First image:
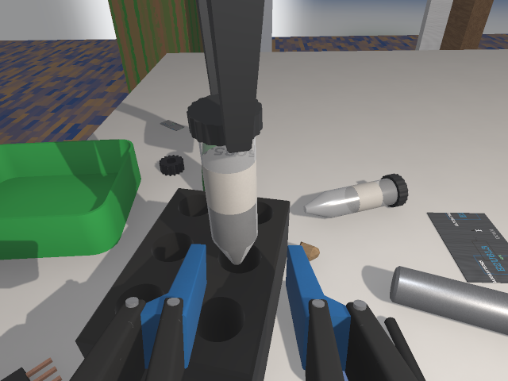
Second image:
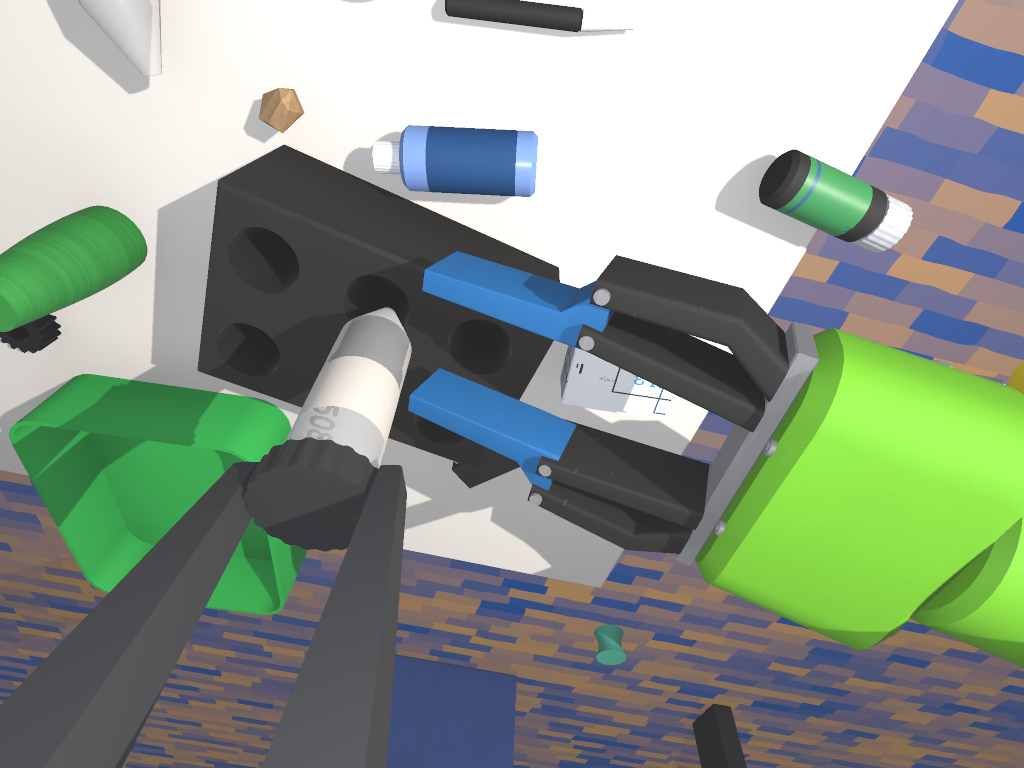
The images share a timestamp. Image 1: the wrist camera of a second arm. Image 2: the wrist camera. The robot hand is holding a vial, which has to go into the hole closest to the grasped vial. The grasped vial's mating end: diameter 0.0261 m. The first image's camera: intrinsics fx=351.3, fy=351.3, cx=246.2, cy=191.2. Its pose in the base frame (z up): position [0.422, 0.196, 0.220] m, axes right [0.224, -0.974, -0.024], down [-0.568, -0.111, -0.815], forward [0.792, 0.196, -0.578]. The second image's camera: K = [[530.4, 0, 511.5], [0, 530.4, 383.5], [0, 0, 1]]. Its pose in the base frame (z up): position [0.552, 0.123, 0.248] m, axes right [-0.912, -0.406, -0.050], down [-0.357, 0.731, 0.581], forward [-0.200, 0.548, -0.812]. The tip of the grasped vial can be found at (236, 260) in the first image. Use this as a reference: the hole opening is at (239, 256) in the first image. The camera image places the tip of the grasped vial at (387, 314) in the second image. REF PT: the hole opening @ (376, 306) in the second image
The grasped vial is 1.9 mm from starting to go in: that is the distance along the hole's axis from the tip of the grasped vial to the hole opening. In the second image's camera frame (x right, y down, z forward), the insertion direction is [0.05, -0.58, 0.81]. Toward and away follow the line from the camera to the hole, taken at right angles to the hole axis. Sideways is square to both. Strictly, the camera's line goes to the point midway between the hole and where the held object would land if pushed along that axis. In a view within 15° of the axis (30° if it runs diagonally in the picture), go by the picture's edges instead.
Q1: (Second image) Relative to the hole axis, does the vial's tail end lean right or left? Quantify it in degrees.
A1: Right, 3°
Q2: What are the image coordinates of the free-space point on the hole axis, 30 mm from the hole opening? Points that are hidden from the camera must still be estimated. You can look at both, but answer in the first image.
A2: (237, 219)
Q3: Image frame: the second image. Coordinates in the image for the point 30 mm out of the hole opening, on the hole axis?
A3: (354, 345)
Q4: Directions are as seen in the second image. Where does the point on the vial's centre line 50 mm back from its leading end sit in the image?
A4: (358, 391)
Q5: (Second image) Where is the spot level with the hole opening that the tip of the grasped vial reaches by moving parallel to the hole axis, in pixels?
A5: (388, 312)
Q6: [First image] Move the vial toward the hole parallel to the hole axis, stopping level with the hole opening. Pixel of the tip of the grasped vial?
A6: (237, 262)
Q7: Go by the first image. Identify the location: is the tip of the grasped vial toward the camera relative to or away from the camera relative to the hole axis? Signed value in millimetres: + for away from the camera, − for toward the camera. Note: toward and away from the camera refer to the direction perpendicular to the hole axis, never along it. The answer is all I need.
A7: -5
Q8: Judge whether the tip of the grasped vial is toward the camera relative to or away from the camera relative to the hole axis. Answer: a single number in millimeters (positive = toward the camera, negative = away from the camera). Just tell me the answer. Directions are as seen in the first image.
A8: 5
